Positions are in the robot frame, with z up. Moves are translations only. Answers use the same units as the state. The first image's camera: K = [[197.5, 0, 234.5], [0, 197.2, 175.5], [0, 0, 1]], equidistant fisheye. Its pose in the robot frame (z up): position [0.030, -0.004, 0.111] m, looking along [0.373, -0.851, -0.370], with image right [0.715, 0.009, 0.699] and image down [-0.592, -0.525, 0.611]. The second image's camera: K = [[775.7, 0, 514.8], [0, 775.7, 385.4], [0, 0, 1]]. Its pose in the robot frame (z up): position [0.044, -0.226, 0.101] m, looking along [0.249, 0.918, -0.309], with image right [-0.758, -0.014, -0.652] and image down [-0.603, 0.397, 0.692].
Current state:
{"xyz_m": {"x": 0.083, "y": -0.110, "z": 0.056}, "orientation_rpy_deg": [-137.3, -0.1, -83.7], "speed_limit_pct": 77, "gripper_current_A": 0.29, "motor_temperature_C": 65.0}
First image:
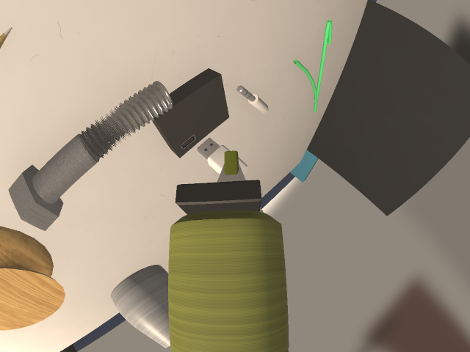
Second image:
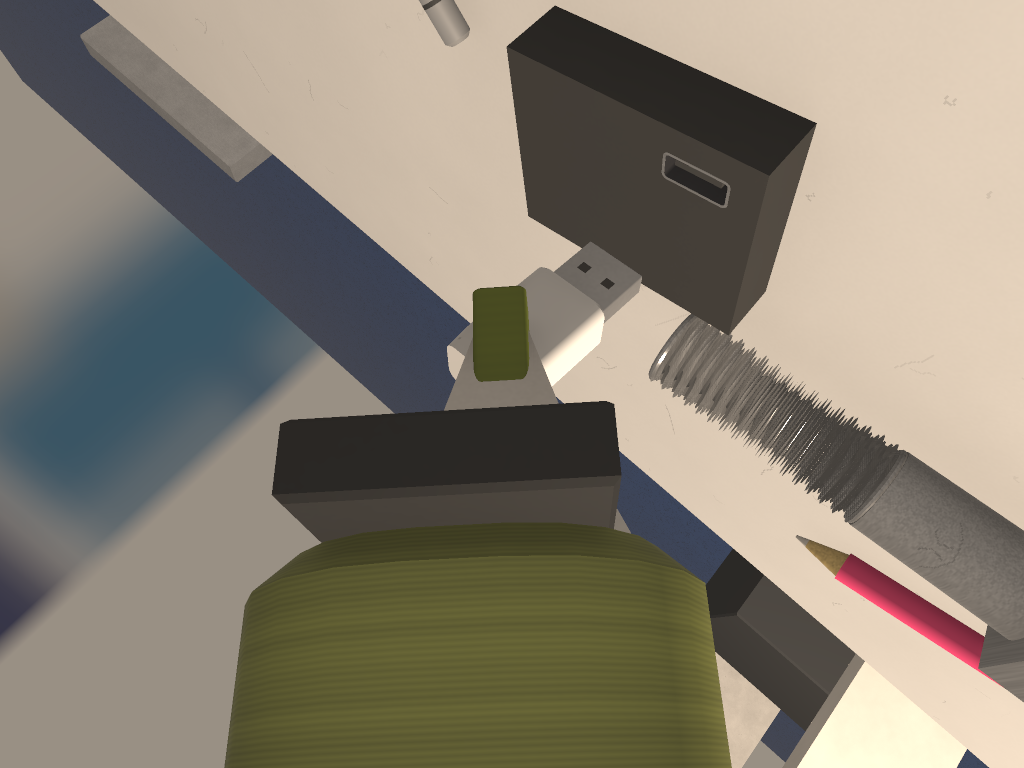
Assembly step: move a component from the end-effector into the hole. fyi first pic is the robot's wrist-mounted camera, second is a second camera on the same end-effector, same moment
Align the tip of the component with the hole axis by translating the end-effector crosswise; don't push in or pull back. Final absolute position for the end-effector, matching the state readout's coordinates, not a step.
{"x": 0.081, "y": -0.119, "z": 0.056}

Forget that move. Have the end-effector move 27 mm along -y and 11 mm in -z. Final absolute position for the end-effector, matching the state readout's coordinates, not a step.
{"x": 0.083, "y": -0.137, "z": 0.045}
